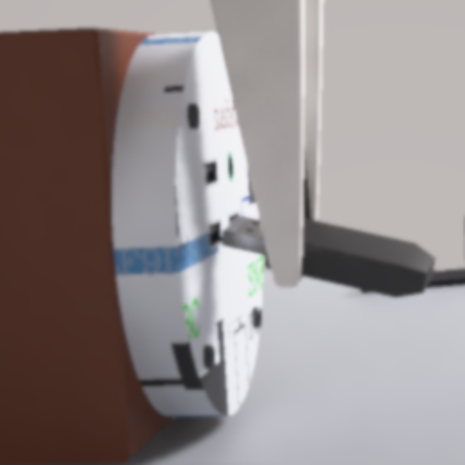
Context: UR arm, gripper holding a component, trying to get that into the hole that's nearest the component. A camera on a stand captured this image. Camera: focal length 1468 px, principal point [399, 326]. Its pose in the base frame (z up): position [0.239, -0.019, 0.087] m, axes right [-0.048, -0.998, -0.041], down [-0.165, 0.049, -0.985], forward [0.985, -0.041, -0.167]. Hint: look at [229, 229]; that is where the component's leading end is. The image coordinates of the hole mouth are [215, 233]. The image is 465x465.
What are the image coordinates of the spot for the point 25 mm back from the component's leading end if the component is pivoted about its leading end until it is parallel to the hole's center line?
[330, 226]
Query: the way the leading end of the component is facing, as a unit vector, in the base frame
[0.21, 0.95, 0.24]
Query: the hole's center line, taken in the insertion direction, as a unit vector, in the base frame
[0.15, 0.99, 0.00]
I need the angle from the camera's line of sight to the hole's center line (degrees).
77
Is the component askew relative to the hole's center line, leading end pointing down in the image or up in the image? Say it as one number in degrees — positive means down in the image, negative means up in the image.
-14
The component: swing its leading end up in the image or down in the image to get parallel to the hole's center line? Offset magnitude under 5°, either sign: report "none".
Down
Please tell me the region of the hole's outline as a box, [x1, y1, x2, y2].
[208, 220, 221, 247]
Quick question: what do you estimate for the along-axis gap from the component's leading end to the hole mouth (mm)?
4
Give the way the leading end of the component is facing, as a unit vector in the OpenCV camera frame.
[-0.97, -0.22, 0.13]
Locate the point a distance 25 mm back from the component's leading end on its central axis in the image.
[327, 252]
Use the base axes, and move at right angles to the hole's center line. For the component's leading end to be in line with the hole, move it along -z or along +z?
-z
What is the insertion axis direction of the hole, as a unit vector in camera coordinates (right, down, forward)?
[-0.99, 0.02, 0.11]
